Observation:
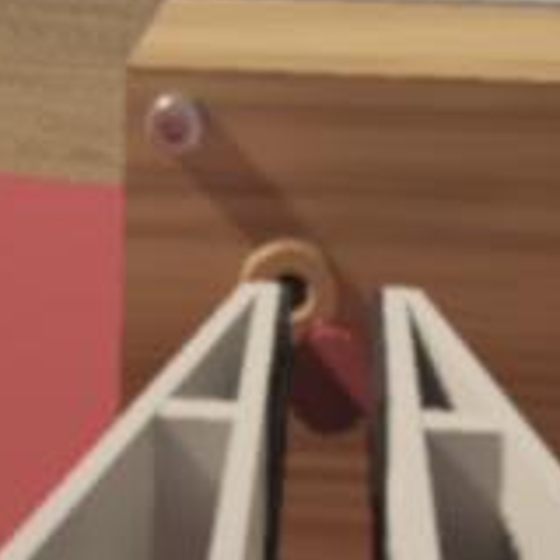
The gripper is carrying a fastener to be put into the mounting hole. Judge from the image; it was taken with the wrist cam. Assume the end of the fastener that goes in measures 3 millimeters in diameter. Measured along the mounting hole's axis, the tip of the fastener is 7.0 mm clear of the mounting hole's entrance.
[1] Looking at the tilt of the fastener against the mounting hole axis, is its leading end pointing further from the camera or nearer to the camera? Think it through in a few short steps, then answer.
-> Leading end at (313, 334)
10 mm back along its center line: (322, 361)
If it were straight, that would be at (310, 402)
The difference has a component of 38.1 px nearer to the camera
At about 11.79 px/mm, that's 38.1 / 11.79 = 3.2 mm
Its tail end leans asin(3.2 / 10) = 19° that way, so its leading end points further from the camera
Final answer: Further

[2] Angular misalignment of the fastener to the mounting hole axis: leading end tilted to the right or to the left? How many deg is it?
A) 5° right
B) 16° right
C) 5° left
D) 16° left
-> C
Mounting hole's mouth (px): (289, 295)
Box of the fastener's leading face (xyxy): [298, 316, 329, 352]
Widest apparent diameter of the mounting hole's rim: 42 px
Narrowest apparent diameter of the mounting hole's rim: 41 px
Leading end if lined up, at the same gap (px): (285, 336)
